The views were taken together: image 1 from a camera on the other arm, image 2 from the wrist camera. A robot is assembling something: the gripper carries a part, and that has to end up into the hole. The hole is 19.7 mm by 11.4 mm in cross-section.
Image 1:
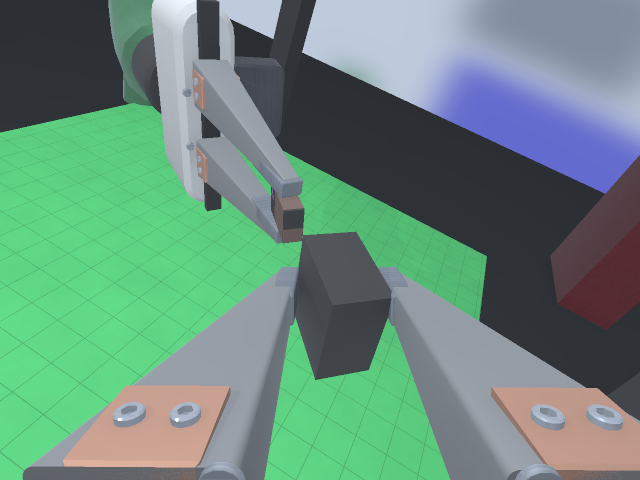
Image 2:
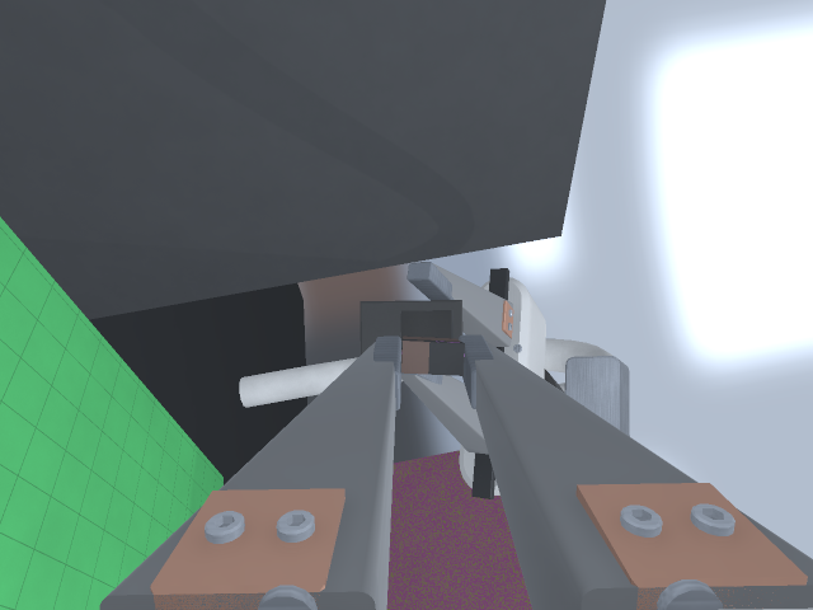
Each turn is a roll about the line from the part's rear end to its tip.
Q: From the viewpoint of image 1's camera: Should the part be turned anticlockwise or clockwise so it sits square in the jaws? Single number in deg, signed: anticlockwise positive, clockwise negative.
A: -3.6
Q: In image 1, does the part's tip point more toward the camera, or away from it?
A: toward
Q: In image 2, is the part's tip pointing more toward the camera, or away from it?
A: away
